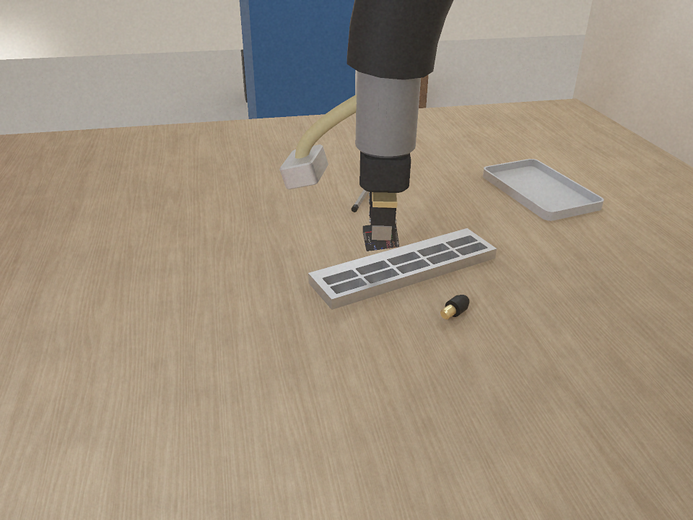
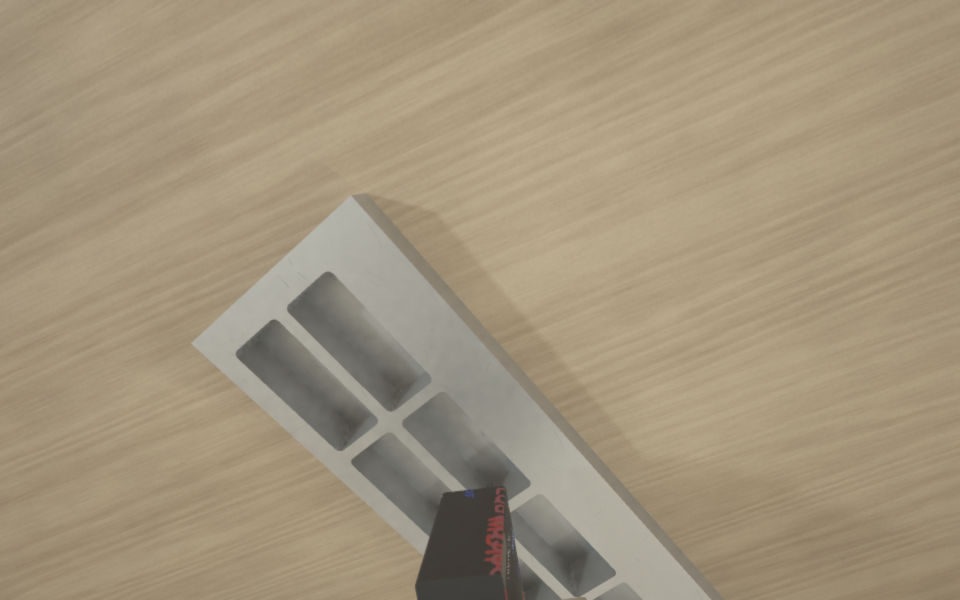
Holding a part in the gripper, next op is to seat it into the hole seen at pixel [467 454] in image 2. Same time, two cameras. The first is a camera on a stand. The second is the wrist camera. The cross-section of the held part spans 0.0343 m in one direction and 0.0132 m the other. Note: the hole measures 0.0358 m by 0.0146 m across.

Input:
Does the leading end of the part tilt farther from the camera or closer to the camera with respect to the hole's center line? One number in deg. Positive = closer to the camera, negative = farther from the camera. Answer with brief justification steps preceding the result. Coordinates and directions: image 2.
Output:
If it were straight, the part would be seen about 49° from end-on
It's seen about 39° from end-on
Its back end leans 49 - 39 = 10° closer to the camera, so its leading end points farther from the camera
Final answer: -10
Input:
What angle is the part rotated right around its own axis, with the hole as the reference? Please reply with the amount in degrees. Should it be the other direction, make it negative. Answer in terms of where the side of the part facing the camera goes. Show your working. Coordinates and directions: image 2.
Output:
Across its leading end, its midline runs from x=455, y=570 to x=518, y=565
Matched to the hole, that would run from x=462, y=585 to x=512, y=550
So it's rolled about 30° right
Final answer: +30
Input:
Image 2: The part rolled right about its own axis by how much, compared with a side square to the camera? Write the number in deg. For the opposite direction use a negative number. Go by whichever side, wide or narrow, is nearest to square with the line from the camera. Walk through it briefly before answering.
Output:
Across its leading end, its midline runs from x=455, y=570 to x=518, y=565
Square to the camera, that would run from x=455, y=563 to x=519, y=572
So it's rolled about 14° left
Final answer: -14
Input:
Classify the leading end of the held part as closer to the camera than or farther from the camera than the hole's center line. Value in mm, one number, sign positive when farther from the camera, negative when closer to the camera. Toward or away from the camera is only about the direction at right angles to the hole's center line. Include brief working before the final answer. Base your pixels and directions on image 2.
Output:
Image 2: leading end at x=486, y=568, hole at x=467, y=454
Image 1: leading end at x=382, y=245, hole at x=372, y=267
Let g be the gap along the axis, d the offset away from image 2's camera, and s the offset to the right in image 2
s ≈ 4.9 mm
In image 2 it looks 21.6 mm out along the axis: 0.59 g + 0.8 d - 0.03 s = 21.6
In image 1 it looks 23.0 mm out along the axis: 0.84 g - 0.09 d + 0.53 s = 23.0
Solving: g = 25.2 mm, d = 8.6 mm
Final answer: +8.6
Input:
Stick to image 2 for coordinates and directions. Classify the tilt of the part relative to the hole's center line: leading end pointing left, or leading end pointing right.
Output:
Right
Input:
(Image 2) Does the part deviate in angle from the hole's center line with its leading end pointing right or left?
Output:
Right
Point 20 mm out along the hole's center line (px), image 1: x=373, y=251
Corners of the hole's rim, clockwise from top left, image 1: x=354, y=268, x=383, y=260, x=390, y=266, x=361, y=275
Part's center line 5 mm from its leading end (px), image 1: x=381, y=241
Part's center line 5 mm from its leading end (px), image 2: x=485, y=587
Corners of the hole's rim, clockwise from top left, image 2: x=399, y=422, x=443, y=389, x=533, y=484, x=490, y=513
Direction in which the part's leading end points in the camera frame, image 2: [0.08, -0.11, 0.99]
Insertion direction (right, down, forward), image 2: [0.01, -0.28, 0.96]
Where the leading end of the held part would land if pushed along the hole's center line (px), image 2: x=486, y=482
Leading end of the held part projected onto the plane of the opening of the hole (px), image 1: x=381, y=266
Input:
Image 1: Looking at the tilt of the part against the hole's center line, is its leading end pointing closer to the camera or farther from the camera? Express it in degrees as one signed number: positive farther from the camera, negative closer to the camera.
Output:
+3
